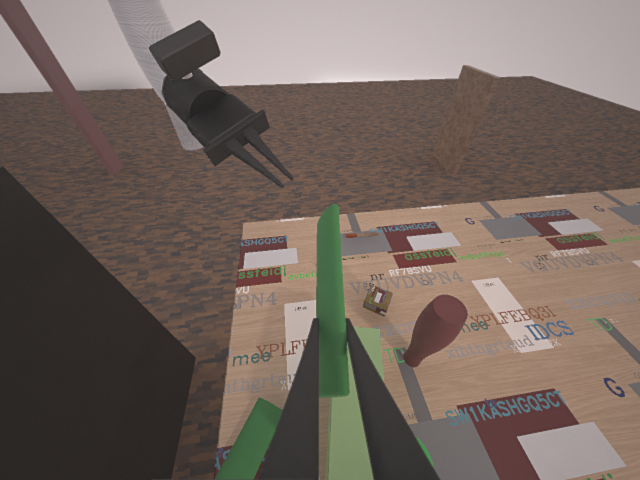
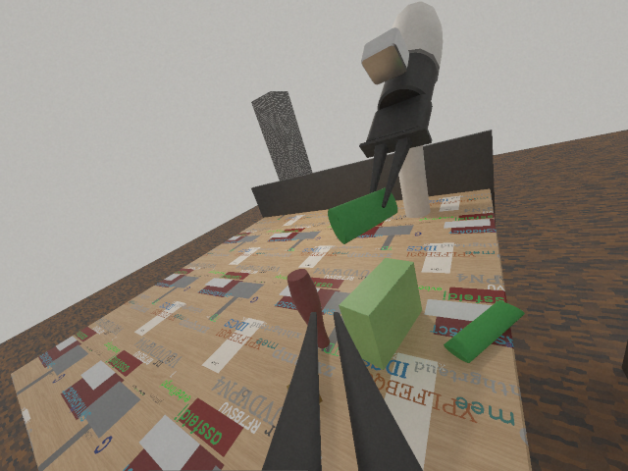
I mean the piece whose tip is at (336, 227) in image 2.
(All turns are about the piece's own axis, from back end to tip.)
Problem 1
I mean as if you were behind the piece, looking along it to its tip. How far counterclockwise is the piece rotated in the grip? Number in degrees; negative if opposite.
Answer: -19

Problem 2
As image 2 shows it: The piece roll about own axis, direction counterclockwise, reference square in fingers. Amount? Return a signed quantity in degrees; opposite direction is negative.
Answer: 19
